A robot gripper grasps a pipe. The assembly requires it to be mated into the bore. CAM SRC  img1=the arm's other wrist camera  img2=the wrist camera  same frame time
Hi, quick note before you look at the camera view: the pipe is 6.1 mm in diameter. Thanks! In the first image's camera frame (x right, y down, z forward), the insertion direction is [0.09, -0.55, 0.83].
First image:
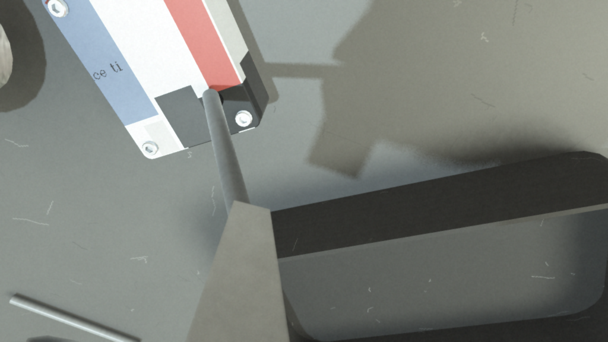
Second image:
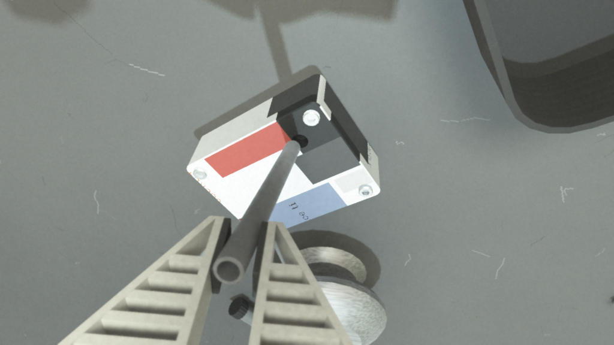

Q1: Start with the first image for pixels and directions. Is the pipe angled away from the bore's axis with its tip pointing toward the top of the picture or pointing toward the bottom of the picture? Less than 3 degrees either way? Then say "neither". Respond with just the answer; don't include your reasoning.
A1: Up
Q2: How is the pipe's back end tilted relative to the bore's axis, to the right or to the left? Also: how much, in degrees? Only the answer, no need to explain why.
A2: 22 degrees right
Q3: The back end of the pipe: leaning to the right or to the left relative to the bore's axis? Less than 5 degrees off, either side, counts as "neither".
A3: Right
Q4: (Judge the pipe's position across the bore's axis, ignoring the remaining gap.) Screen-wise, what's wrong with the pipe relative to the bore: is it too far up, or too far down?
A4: It's too far up on the screen.
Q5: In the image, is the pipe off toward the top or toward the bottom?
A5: Top
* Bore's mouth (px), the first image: [214, 99]
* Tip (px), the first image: [210, 96]
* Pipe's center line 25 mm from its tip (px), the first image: [219, 130]
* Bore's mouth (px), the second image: [299, 141]
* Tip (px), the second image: [292, 147]
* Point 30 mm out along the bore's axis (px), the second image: [290, 193]
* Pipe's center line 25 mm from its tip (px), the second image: [282, 167]
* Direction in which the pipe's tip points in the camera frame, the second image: [0.11, -0.32, 0.94]
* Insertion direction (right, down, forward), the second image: [0.09, -0.66, 0.75]
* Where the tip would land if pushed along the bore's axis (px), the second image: [293, 142]
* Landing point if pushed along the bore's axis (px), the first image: [213, 93]
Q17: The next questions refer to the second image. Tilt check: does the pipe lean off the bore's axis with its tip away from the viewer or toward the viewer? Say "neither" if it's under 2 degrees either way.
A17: Away
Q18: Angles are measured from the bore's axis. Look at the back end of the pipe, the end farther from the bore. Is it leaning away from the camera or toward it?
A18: Toward it
